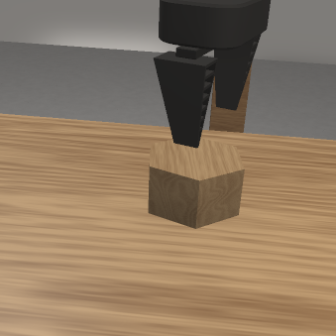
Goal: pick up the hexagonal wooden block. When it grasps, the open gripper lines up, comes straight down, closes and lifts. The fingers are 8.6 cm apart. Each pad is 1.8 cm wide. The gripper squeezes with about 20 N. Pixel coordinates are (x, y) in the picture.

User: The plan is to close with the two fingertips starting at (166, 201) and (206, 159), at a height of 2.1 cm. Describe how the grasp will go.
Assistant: It's held firmly, and lifts cleanly.
